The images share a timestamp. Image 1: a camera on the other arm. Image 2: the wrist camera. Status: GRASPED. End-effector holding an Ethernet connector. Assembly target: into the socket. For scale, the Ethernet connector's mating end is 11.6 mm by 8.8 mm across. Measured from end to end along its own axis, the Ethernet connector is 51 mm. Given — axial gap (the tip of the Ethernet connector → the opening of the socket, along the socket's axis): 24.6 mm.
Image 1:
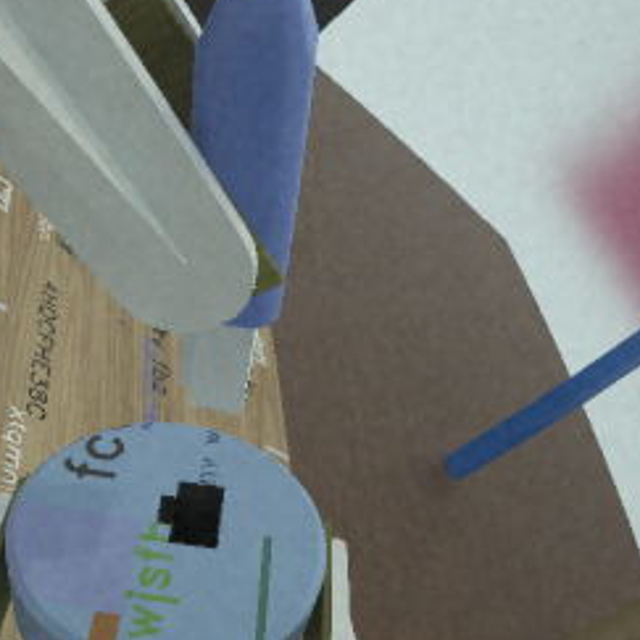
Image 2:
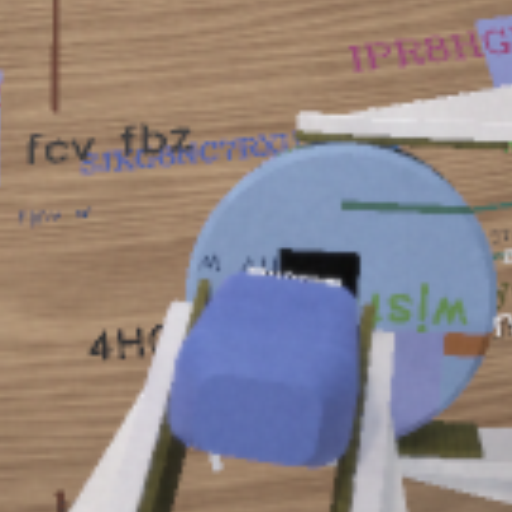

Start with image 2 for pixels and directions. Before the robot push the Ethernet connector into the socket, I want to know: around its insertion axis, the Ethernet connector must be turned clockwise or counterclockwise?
Counterclockwise

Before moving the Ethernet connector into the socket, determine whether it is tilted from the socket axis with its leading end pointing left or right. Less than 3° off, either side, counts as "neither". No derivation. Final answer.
neither

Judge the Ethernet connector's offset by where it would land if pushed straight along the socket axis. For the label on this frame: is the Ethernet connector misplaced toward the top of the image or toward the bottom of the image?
Top

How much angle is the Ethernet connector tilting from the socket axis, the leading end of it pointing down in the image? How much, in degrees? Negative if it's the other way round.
-1
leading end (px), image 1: (223, 381)
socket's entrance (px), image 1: (197, 513)
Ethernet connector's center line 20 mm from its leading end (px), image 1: (239, 250)
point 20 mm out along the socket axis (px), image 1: (211, 418)
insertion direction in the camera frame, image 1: [-0.03, 0.83, 0.56]
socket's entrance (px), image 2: (318, 274)
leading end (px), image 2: (291, 299)
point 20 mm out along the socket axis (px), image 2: (312, 300)
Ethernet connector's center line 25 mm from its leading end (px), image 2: (278, 346)
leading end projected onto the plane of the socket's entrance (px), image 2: (302, 267)
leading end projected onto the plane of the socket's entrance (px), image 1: (205, 502)
